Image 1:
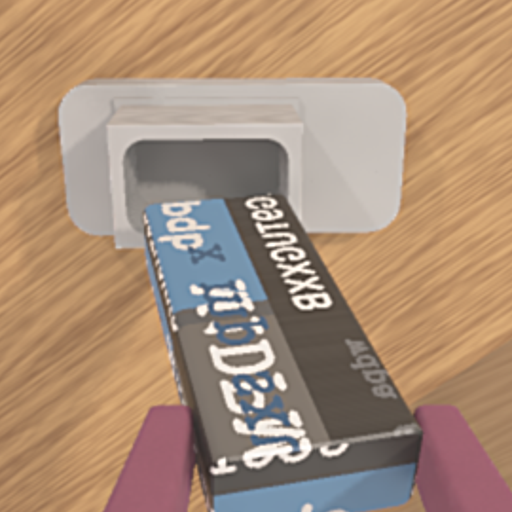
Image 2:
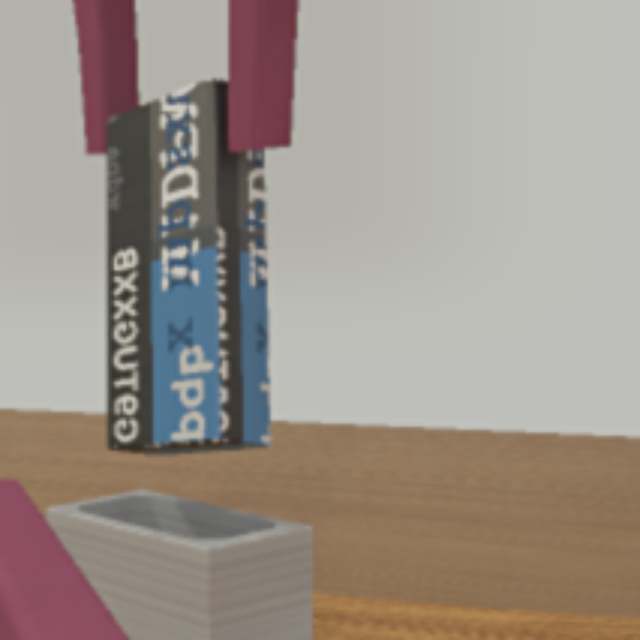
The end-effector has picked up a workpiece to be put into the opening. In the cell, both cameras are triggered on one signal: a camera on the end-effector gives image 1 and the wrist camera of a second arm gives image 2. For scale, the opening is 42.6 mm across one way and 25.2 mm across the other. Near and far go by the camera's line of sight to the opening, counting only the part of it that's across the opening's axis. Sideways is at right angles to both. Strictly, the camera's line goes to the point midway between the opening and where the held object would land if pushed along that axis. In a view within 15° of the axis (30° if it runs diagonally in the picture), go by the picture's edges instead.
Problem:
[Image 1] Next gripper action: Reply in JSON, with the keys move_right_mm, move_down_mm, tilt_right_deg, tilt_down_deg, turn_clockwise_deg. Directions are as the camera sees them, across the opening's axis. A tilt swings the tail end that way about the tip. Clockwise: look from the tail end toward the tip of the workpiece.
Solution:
{"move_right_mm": -2.3, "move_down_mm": -7.3, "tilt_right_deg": -11, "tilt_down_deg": -12, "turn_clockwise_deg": 0}
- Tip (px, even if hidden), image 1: (216, 231)
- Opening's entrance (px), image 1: (207, 187)
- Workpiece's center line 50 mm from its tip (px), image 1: (265, 353)
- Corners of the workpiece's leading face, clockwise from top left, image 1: (144, 206), (285, 194), (282, 254), (148, 268)
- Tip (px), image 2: (186, 448)
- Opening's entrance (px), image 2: (172, 516)
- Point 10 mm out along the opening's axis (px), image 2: (171, 474)
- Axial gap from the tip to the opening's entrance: 14.7 mm
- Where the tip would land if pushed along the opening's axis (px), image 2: (187, 509)
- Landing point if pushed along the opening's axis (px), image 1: (216, 215)
